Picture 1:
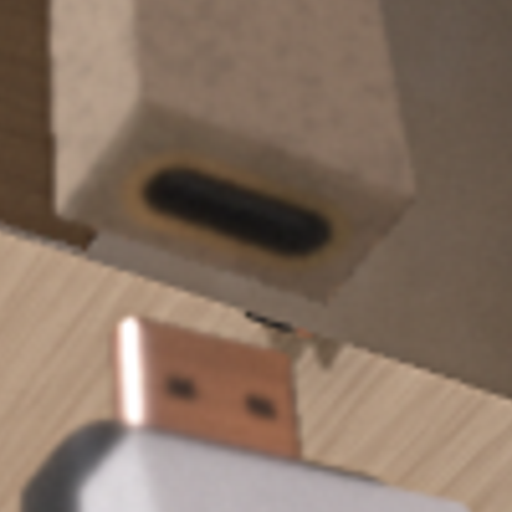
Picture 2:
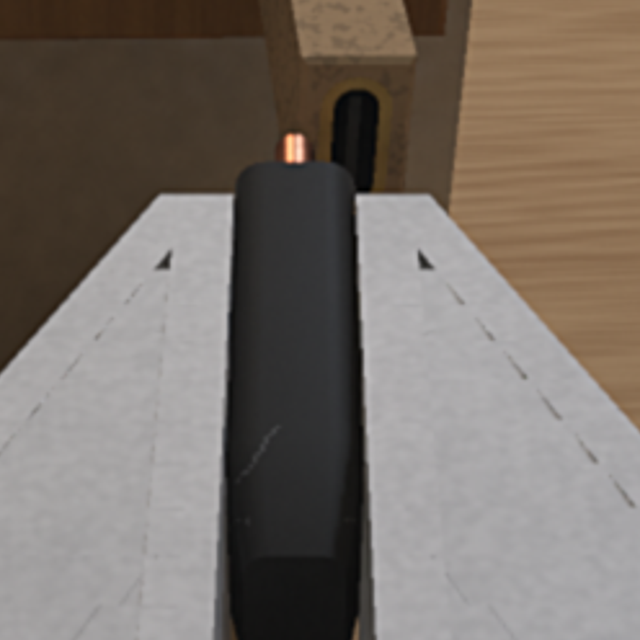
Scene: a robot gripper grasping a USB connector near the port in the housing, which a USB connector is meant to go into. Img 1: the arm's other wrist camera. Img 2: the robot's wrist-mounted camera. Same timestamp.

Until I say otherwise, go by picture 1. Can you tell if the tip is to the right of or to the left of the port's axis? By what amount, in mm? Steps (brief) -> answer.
Tip at [202, 347], port at [238, 212]
Gap along the axis ≈ 4.0 mm
Pushed straight in, it lands at [196, 277]
Its miss has a component of 48.4 px to the left
Scale that way ≈ 23.55 px/mm
Offset = 48.4 / 23.55 = 2.1 mm
Answer: 2.1 mm left
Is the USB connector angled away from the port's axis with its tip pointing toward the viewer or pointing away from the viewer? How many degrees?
6° toward
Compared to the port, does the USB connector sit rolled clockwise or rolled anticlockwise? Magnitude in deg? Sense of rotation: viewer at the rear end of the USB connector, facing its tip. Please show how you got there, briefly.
Across its tip, its midline runs from [113, 326] to [287, 368]
Matched to the port, that would run from [115, 323] to [285, 370]
So it's rolled about 3° anticlockwise
Answer: 3° anticlockwise
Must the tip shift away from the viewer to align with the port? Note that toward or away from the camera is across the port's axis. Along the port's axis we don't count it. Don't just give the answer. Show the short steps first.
Picture 1: tip at [202, 347], port at [238, 212]
Picture 2: tip at [294, 185], port at [353, 146]
Let g be the gap along the axis, d the offset away from picture 1's camera, and s the offset to the right in picture 1
s ≈ -2.1 mm
In picture 1 it looks 5.4 mm out along the axis: 0.72 g + 0.7 d + 0.01 s = 5.4
In picture 2 it looks -4.2 mm across the axis (right is positive): -0.94 d + 0.34 s = -4.2
Solving: g = 3.9 mm, d = 3.7 mm
Answer: No
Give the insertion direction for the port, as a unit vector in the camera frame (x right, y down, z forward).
[0.01, -0.78, 0.63]
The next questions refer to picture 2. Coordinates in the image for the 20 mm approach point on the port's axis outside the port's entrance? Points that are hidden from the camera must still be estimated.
[392, 337]
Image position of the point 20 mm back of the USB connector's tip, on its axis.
[294, 401]
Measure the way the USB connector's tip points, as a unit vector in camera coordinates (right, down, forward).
[0.00, -0.67, 0.74]
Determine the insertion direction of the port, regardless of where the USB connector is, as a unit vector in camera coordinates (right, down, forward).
[-0.09, -0.63, 0.77]
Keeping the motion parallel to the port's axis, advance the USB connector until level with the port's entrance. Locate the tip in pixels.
[289, 150]
